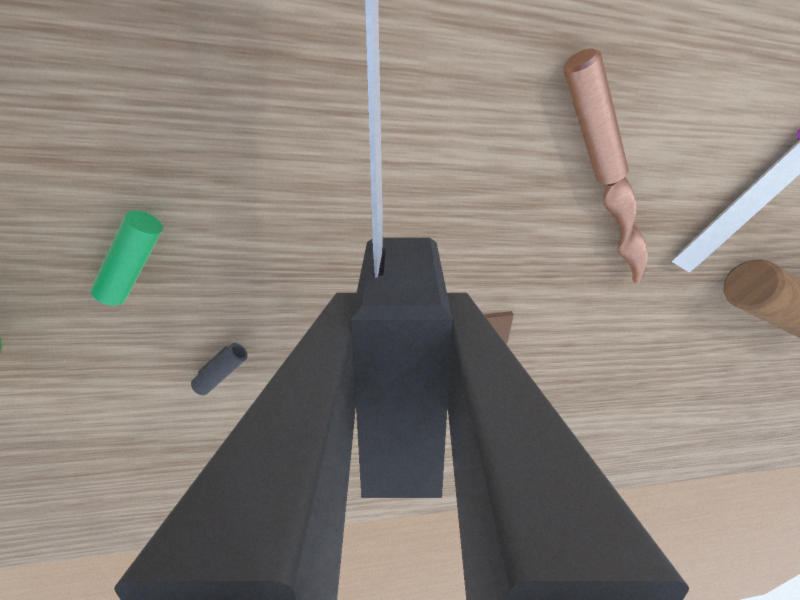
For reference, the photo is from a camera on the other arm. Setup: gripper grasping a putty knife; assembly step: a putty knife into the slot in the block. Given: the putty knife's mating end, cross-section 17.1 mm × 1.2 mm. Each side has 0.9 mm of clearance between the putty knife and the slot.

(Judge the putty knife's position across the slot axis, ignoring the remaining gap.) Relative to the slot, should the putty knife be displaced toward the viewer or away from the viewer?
Away from the viewer
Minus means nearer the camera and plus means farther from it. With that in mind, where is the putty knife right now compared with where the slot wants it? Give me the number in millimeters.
-7 mm
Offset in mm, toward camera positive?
7 mm
